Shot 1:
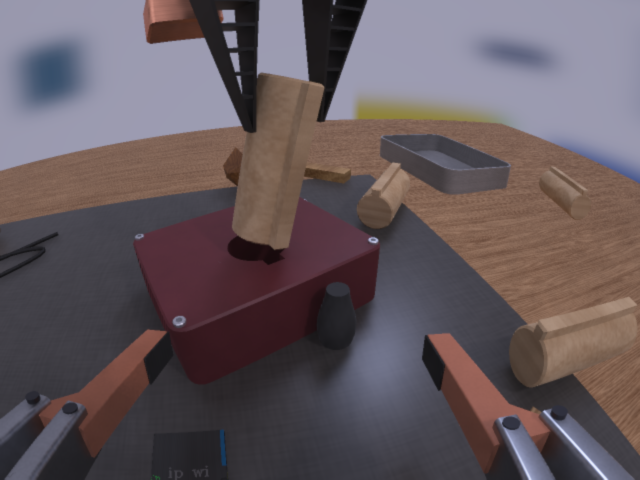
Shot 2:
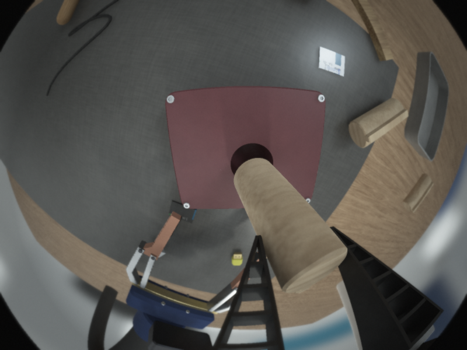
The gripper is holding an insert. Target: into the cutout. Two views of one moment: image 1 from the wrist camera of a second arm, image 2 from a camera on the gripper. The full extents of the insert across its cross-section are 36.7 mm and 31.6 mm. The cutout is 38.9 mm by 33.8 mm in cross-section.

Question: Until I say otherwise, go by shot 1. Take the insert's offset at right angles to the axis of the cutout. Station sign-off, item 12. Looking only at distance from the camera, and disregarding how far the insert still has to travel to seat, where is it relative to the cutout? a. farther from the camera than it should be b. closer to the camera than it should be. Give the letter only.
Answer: b
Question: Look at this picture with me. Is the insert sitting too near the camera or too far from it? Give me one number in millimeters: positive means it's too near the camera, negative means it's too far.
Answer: +5.2 mm
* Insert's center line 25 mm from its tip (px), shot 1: (268, 187)
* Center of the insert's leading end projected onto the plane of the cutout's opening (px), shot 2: (252, 171)
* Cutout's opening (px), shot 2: (252, 164)
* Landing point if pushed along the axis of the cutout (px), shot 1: (262, 248)
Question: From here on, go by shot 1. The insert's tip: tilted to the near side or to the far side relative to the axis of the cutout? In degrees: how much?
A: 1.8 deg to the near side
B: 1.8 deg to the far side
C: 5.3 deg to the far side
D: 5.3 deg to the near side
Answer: A
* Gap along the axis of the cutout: 10.6 mm
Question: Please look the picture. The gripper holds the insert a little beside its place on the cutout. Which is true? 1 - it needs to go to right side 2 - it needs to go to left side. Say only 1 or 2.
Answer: 2
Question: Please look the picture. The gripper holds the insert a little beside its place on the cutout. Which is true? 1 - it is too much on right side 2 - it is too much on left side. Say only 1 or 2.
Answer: 1
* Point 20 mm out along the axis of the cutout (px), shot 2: (255, 175)
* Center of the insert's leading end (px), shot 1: (260, 231)
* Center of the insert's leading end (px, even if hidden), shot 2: (254, 177)
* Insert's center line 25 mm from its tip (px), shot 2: (267, 197)
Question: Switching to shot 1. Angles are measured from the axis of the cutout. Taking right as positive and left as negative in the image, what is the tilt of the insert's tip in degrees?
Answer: -13.8°
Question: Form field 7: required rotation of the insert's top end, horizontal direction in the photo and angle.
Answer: Left, 13.8°
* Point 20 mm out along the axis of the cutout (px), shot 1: (253, 212)
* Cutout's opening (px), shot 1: (256, 244)
